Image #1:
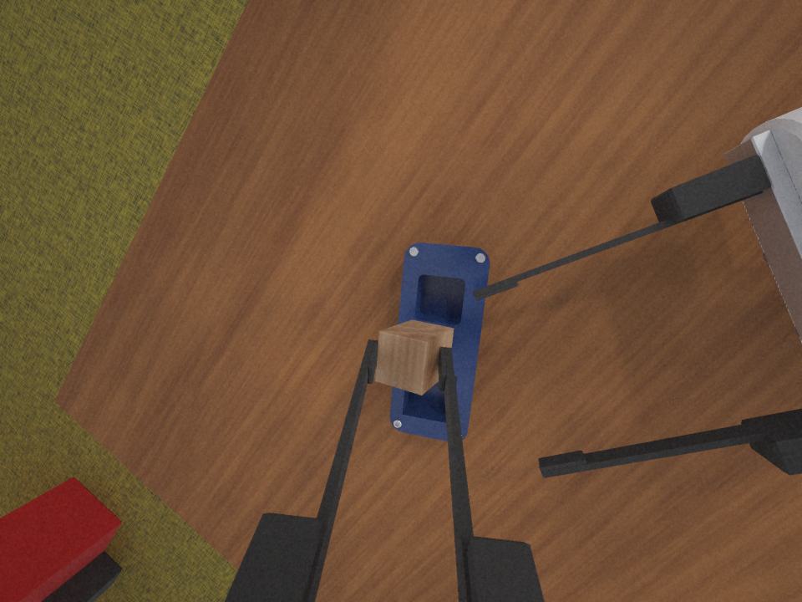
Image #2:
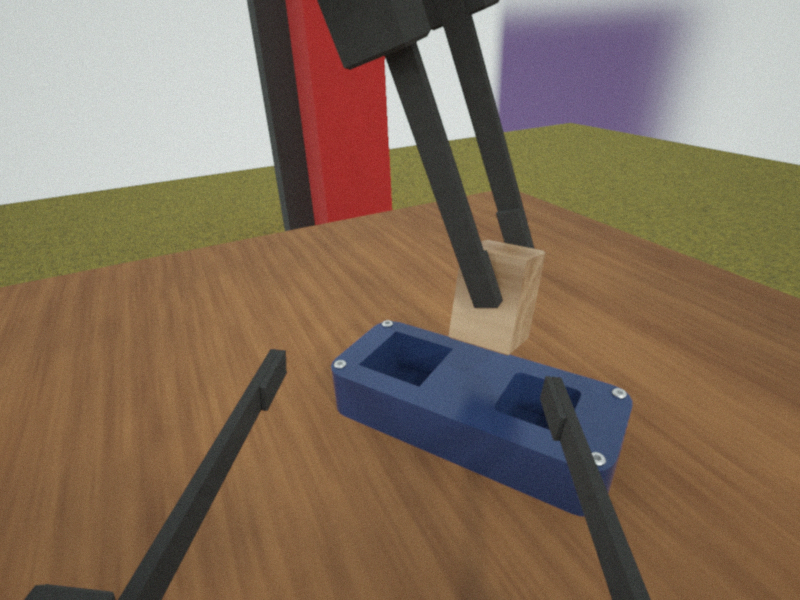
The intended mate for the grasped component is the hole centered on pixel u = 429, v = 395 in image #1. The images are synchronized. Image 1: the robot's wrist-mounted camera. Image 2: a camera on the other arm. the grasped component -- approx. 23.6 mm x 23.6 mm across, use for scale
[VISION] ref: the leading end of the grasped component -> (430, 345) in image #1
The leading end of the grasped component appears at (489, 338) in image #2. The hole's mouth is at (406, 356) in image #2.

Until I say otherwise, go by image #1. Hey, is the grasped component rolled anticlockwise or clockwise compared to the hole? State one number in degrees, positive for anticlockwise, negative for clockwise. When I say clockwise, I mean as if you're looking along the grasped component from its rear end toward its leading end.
0
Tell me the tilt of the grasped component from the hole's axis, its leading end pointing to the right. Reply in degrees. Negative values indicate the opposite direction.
15
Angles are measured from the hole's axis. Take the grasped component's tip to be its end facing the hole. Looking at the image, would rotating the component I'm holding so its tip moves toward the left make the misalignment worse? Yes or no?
No
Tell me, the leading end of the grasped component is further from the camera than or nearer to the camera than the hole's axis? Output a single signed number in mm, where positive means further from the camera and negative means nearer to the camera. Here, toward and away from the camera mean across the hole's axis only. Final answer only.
-36.5
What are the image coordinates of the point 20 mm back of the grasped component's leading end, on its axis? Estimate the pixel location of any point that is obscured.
(414, 354)
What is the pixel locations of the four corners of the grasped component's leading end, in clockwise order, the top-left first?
(413, 321), (453, 328), (447, 370), (409, 360)
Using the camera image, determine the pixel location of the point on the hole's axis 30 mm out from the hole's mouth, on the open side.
(421, 419)
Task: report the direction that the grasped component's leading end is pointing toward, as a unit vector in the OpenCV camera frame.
[0.46, -0.10, 0.88]
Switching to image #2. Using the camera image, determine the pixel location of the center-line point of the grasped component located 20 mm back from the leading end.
(497, 288)
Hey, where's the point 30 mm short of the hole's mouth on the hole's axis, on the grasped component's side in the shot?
(404, 297)
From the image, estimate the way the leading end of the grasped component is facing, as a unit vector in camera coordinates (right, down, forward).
[-0.11, 0.95, 0.29]
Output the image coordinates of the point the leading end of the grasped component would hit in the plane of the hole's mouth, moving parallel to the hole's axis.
(486, 382)
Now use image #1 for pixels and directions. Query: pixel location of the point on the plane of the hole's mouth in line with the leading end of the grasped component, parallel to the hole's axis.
(435, 335)
